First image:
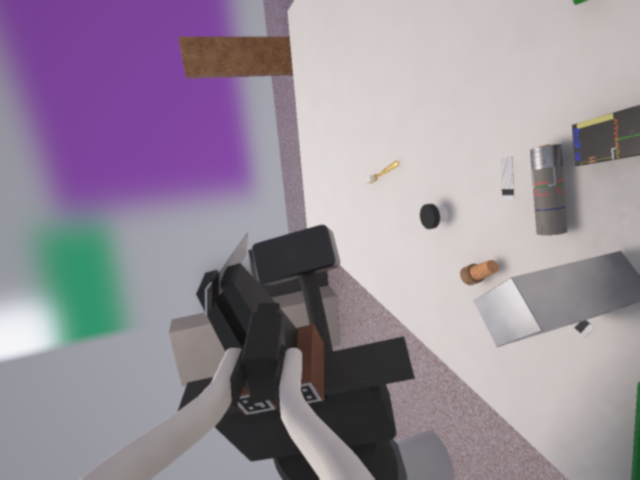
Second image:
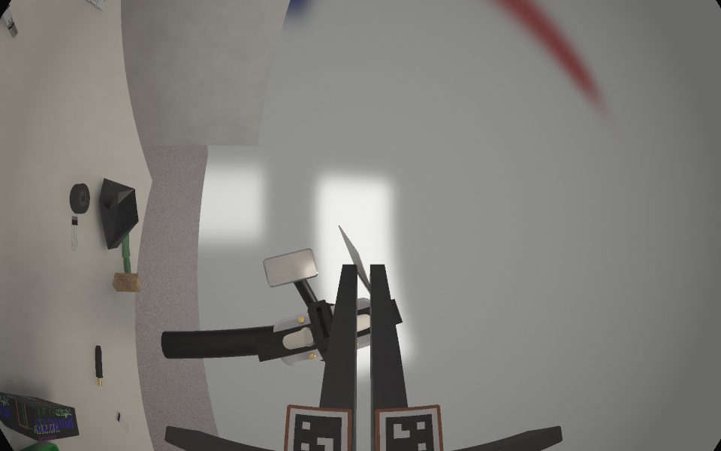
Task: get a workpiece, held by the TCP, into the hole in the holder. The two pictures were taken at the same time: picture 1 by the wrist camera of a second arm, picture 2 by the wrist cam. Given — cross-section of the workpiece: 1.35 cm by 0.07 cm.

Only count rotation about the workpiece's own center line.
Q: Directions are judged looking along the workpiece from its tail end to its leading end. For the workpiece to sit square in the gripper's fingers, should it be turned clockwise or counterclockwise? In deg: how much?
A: 30.0° clockwise
